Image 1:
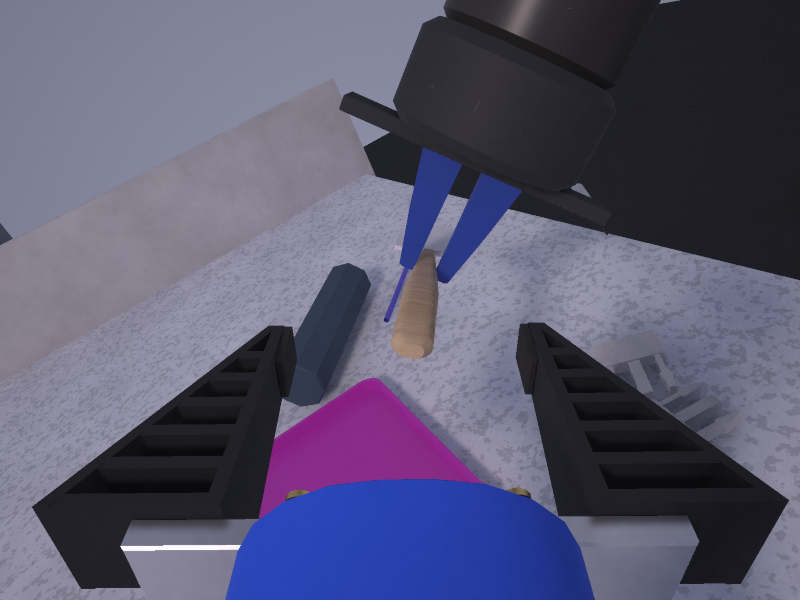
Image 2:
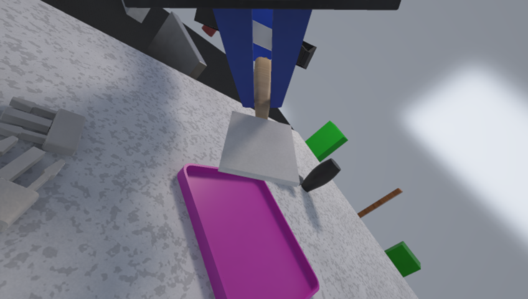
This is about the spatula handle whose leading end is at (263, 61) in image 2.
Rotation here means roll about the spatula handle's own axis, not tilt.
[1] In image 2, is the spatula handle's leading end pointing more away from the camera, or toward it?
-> Away
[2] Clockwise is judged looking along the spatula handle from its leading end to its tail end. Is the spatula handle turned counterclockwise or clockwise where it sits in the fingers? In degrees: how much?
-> 16° counterclockwise
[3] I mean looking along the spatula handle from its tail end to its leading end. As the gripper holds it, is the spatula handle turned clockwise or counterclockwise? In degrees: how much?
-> 16° clockwise
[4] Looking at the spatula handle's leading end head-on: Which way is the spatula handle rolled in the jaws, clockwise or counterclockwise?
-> Counterclockwise
